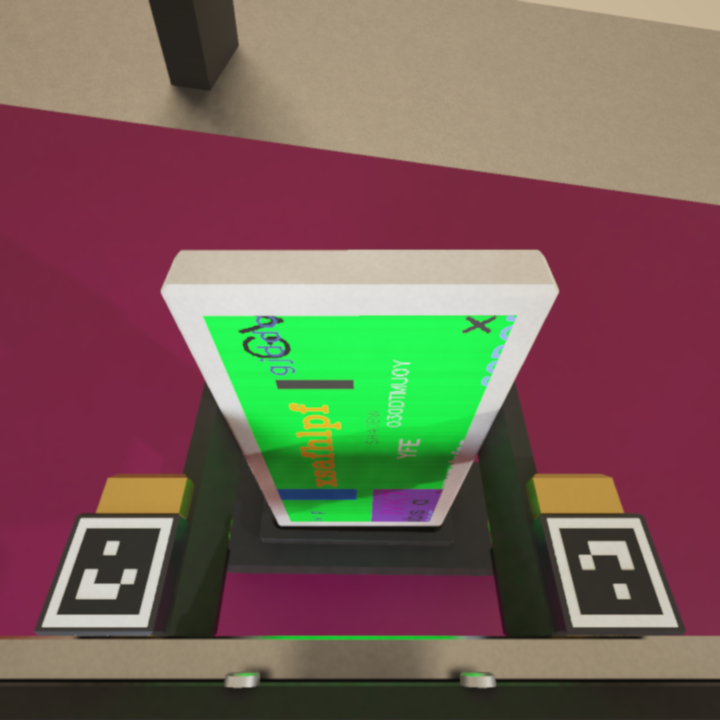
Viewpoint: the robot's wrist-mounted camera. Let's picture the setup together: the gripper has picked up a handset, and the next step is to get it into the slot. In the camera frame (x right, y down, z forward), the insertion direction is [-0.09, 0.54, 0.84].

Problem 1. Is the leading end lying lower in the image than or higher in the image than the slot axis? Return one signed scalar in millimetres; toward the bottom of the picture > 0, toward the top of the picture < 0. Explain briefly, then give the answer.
Leading end at [360, 511], slot at [358, 508]
Gap along the axis ≈ 6.4 mm
Pushed straight in, it lands at [358, 516]
Its miss has a component of 7.9 px toward the bottom of the picture
Scale that way ≈ 2.74 px/mm
Offset = 7.9 / 2.74 = 2.9 mm
Answer: 2.9

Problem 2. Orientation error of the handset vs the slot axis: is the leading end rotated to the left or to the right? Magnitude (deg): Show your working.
Leading end at [360, 511]
50 mm back along its center line: [360, 449]
If it were straight, that would be at [377, 464]
The difference has a component of 16.8 px to the left
At about 3.8 px/mm, that's 16.8 / 3.8 = 4.4 mm
Its top leans asin(4.4 / 50) = 5° that way, so its leading end points to the right
Answer: 5° right

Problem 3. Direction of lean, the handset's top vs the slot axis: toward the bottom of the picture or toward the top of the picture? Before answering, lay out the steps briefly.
Leading end at [360, 511]
50 mm back along its center line: [360, 449]
If it were straight, that would be at [377, 464]
The difference has a component of 15.5 px toward the top of the picture
At about 3.65 px/mm, that's 15.5 / 3.65 = 4.2 mm
Its top leans asin(4.2 / 50) = 5° that way, so its leading end points toward the bottom of the picture
Answer: Up

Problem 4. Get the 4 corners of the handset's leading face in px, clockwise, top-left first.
[284, 500], [436, 500], [438, 523], [281, 523]

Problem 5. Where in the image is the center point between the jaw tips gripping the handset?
[360, 396]

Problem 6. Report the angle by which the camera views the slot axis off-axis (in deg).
15

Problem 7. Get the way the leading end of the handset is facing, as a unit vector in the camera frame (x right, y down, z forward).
[0.00, 0.61, 0.79]
